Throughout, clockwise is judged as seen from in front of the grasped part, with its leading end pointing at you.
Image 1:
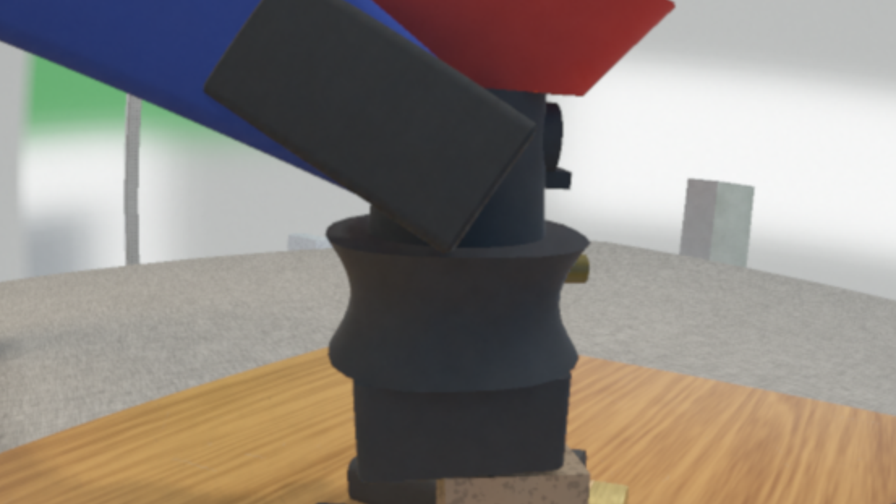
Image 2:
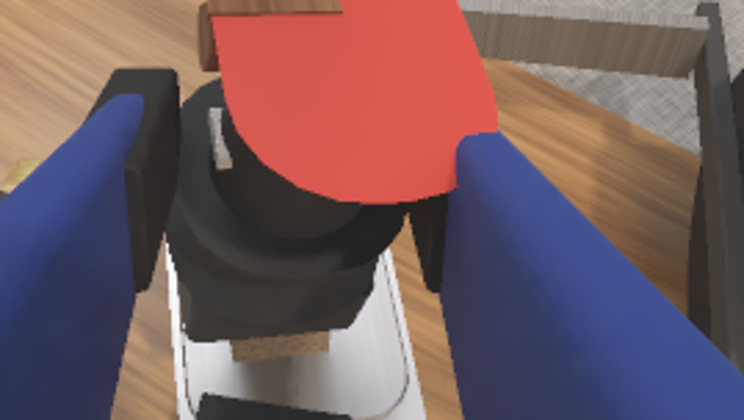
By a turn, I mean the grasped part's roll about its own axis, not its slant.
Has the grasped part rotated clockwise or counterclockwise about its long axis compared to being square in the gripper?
clockwise

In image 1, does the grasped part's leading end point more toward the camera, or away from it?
away
